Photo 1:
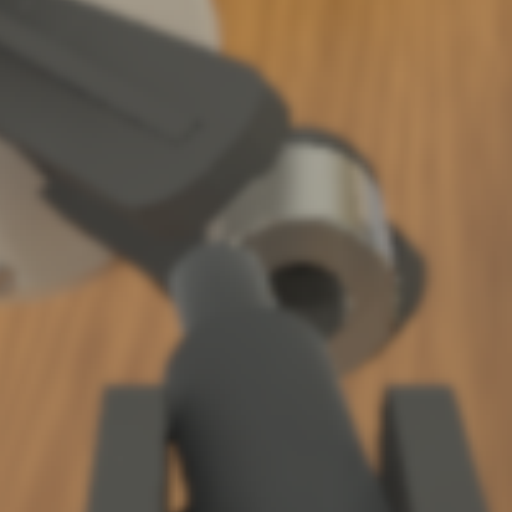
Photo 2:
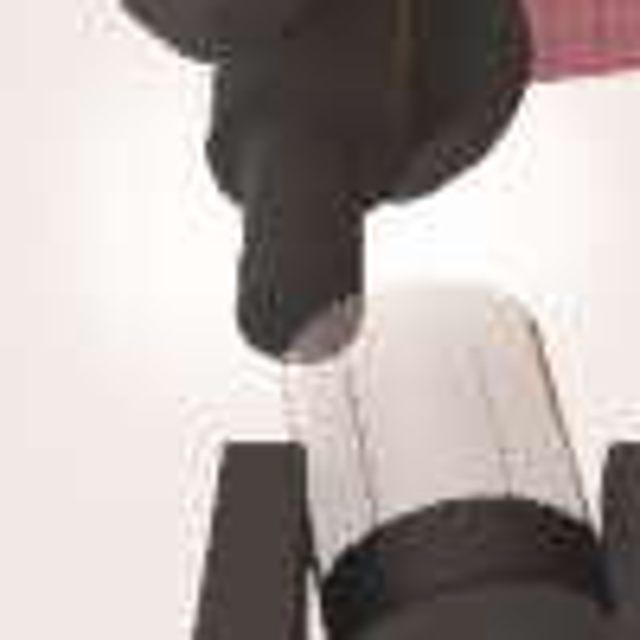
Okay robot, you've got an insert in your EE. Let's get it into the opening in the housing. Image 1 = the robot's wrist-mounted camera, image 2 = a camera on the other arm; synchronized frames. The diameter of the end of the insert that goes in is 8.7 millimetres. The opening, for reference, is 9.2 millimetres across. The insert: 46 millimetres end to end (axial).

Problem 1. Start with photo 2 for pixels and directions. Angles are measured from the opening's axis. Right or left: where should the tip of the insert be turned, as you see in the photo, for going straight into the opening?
right
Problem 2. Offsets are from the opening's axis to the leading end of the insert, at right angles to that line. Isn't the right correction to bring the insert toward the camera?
No
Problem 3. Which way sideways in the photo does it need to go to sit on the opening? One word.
right
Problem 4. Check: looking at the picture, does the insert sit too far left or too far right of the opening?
Too far left
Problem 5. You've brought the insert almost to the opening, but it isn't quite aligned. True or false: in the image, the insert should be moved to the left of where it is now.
False
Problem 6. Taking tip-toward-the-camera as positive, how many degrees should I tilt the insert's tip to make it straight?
-6 degrees
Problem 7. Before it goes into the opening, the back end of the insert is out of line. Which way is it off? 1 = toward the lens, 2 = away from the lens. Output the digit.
2
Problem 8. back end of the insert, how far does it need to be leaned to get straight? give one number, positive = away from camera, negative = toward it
-6°
